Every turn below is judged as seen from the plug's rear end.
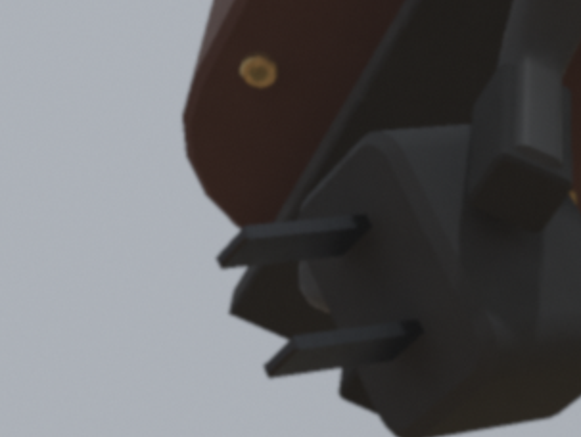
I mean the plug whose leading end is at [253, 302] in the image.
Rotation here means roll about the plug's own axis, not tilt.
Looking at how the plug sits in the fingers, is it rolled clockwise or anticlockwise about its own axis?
anticlockwise
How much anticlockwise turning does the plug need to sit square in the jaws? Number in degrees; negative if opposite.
-11.4
